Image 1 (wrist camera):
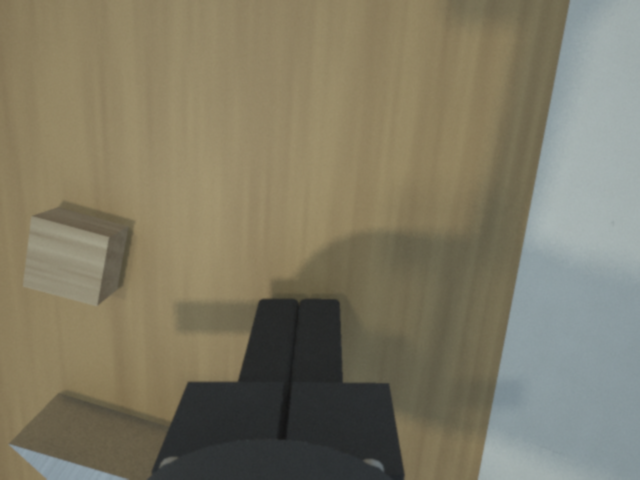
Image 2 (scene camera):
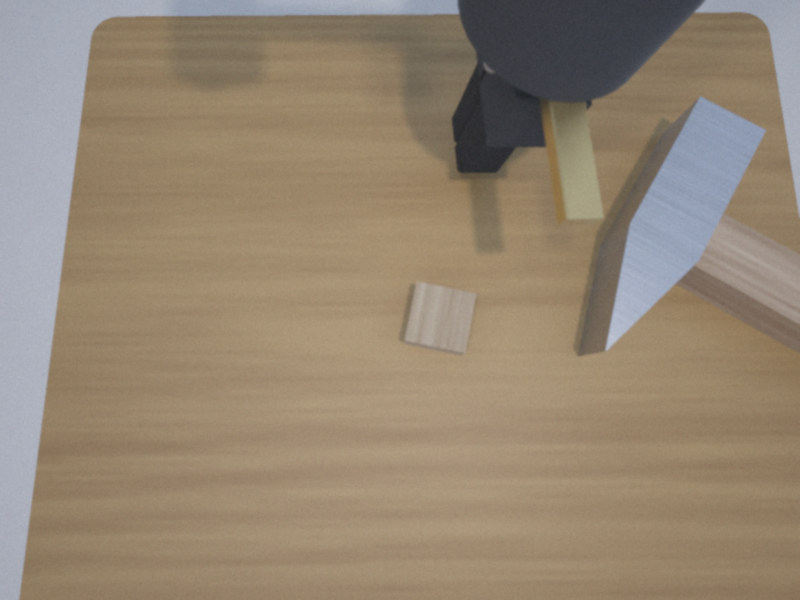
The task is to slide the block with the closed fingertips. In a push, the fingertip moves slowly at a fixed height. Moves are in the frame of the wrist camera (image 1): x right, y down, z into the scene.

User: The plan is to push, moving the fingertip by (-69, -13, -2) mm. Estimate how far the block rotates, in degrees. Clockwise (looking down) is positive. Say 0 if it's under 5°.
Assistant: 18

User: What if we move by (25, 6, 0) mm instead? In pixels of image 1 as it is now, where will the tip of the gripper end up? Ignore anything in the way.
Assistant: (373, 337)
